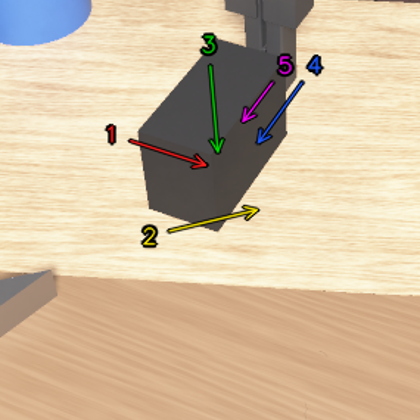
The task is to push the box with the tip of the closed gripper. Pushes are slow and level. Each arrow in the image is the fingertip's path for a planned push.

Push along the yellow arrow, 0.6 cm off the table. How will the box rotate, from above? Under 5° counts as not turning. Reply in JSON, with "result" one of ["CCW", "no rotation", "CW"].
{"result": "CCW"}
